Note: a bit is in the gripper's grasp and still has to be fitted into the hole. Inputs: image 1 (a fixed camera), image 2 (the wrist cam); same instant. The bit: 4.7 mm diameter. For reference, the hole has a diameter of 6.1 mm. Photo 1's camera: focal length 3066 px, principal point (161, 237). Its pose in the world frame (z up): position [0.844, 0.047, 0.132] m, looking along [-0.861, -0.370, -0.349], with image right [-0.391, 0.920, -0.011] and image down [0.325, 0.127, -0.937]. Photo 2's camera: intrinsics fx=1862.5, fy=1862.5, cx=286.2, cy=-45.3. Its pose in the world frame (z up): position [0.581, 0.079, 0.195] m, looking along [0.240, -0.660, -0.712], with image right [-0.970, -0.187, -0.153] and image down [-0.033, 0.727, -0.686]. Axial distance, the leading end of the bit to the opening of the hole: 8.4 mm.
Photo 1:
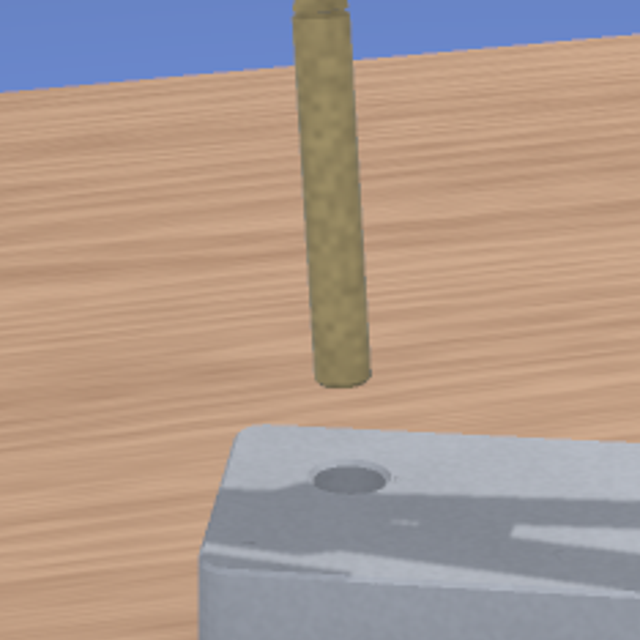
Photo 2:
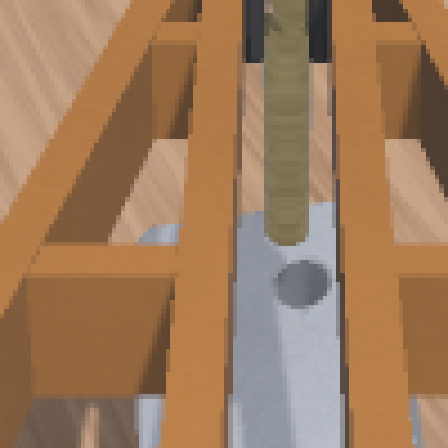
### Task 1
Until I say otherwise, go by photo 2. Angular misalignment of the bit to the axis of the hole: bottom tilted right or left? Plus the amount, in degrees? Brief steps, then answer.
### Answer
Bottom at (286, 232)
30 mm back along its center line: (287, 25)
If it were straight, that would be at (238, 49)
The difference has a component of 53.0 px right
At about 10.49 px/mm, that's 53.0 / 10.49 = 5.1 mm
Its rear end leans asin(5.1 / 30) = 10° that way, so its bottom points left
So: Left, 10 degrees
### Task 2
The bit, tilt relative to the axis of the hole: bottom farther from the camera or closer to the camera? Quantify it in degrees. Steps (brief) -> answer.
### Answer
Bottom at (286, 232)
30 mm back along its center line: (287, 25)
If it were straight, that would be at (238, 49)
The difference has a component of 13.8 px farther from the camera
At about 7.77 px/mm, that's 13.8 / 7.77 = 1.8 mm
Its rear end leans asin(1.8 / 30) = 3° that way, so its bottom points closer to the camera
So: Closer, 3 degrees
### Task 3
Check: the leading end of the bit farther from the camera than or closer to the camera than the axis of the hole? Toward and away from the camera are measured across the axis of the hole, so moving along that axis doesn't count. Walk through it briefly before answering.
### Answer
Photo 2: bottom at (286, 232), hole at (301, 281)
Photo 1: bottom at (343, 383), hole at (349, 476)
Let g be the gap along the axis, d the offset away from photo 2's camera, and s the offset to the right in photo 2
s ≈ -0.1 mm
In photo 2 it looks 5.3 mm out along the axis: 0.57 g + 0.82 d = 5.3
In photo 1 it looks 7.6 mm out along the axis: 0.91 g - 0.03 d + 0.42 s = 7.6
Solving: g = 8.4 mm, d = 0.6 mm
So: Farther
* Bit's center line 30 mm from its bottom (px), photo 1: (321, 17)
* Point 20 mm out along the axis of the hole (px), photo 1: (352, 249)
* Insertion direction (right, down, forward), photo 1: [0.01, 0.94, 0.35]
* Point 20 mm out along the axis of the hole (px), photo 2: (272, 171)
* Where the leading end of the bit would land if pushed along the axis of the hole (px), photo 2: (298, 277)
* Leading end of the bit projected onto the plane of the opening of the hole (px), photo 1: (342, 477)
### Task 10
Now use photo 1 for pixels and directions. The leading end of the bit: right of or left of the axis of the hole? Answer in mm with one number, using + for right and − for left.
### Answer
-0.6
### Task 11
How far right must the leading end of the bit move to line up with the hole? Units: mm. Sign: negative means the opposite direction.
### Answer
0.6
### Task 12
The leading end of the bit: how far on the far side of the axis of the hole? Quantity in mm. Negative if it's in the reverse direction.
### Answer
-0.2
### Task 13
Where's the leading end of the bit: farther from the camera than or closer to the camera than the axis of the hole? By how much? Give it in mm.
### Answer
Closer, 0.2 mm
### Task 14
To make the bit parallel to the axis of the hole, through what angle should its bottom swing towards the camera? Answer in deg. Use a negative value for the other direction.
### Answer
-9
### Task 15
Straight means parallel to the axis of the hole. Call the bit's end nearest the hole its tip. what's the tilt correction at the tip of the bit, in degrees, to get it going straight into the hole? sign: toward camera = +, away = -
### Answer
-9°
